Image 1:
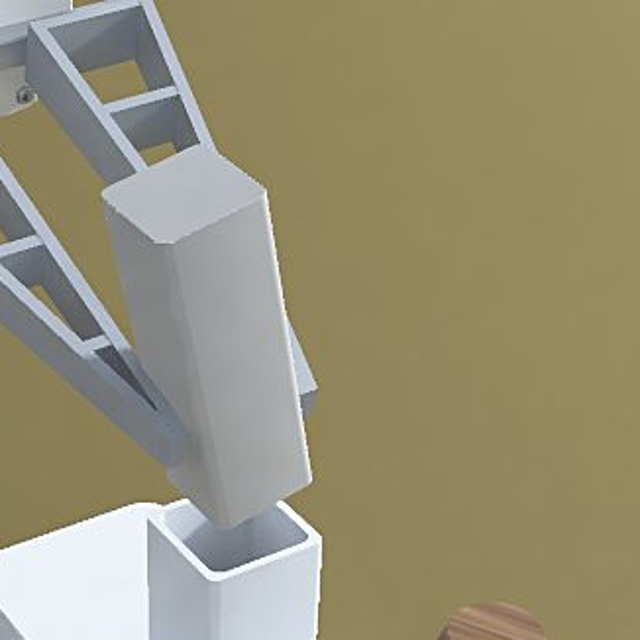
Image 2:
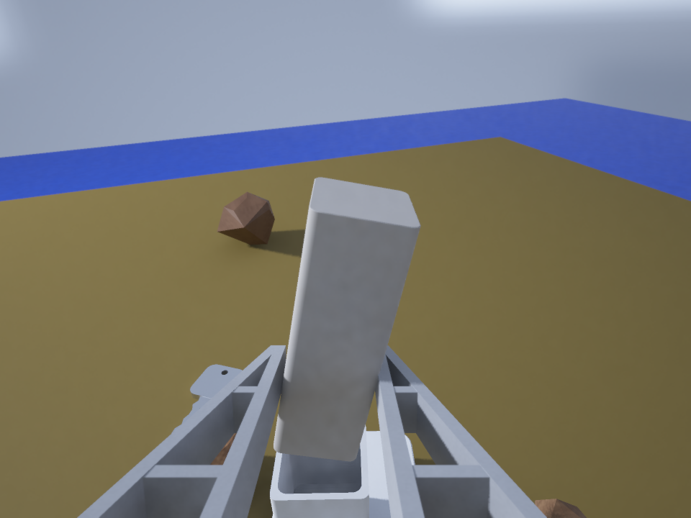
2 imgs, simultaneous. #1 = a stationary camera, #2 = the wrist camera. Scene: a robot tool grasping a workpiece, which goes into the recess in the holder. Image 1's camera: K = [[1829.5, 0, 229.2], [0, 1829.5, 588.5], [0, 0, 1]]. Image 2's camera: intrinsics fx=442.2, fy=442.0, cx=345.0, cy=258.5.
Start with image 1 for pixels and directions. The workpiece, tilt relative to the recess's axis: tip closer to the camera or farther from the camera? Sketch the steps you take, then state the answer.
If it were straight, the workpiece would be seen about 55° from end-on
It's seen about 48° from end-on
Its rear end leans 55 - 48 = 7° closer to the camera, so its tip points farther from the camera
Answer: farther
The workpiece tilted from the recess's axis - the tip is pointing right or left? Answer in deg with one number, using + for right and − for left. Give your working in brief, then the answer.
Tip at [239, 478]
50 mm back along its center line: [202, 296]
If it were straight, that would be at [243, 275]
The difference has a component of 40.1 px left
At about 4.98 px/mm, that's 40.1 / 4.98 = 8.1 mm
Its rear end leans asin(8.1 / 50) = 9° that way, so its tip points right
Answer: 9
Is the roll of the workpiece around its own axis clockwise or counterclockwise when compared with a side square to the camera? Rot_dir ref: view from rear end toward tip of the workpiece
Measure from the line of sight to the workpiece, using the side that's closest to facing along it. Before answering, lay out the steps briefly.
Across its tip, its midline runs from [192, 503] to [285, 452]
Square to the camera, that would run from [184, 489] to [294, 467]
So it's rolled about 25° counterclockwise
Answer: counterclockwise
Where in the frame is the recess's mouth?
[233, 526]
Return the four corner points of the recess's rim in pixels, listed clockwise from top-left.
[154, 515], [251, 481], [313, 538], [215, 575]
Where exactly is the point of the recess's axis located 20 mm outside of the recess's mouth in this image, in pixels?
[235, 453]
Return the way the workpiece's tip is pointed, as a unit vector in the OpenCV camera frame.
[0.15, 0.68, 0.71]
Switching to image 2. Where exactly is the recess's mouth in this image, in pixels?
[321, 455]
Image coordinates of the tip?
[317, 424]
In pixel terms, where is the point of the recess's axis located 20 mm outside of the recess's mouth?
[317, 411]
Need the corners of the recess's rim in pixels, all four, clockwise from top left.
[286, 424], [359, 422], [362, 492], [276, 494]
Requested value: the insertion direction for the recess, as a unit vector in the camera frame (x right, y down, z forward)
[0.03, 0.88, 0.48]
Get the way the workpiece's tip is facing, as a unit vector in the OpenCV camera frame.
[-0.18, 0.88, 0.45]
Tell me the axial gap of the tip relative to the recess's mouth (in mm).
13.7 mm
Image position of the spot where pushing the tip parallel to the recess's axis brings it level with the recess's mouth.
[319, 453]
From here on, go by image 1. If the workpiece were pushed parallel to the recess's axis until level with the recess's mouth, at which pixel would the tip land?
[237, 528]
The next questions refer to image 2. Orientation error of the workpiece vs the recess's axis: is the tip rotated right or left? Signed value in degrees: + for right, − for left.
-12
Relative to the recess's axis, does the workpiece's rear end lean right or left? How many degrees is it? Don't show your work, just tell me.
right, 12°
